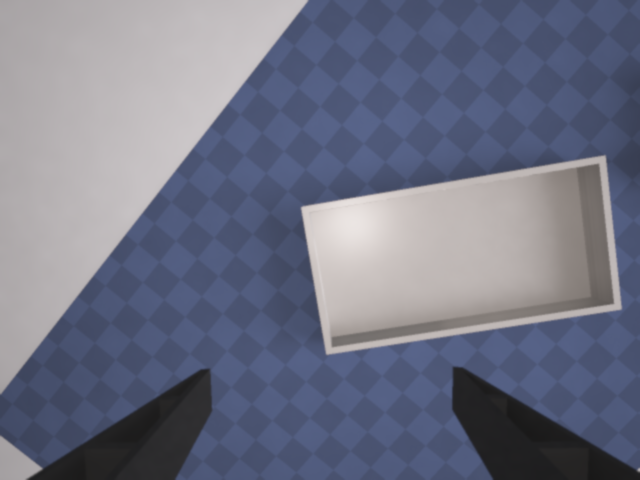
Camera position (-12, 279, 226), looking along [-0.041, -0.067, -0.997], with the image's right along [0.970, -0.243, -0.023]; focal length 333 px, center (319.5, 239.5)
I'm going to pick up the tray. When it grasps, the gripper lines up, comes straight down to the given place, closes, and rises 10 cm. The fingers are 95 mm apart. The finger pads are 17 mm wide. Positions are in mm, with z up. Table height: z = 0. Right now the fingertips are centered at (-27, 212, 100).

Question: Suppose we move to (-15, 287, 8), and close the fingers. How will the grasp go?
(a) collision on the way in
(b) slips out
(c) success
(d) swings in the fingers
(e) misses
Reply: a

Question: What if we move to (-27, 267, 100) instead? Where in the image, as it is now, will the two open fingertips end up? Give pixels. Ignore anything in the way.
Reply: (173, 256) and (420, 252)

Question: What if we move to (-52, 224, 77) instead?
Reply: (170, 352) and (374, 350)
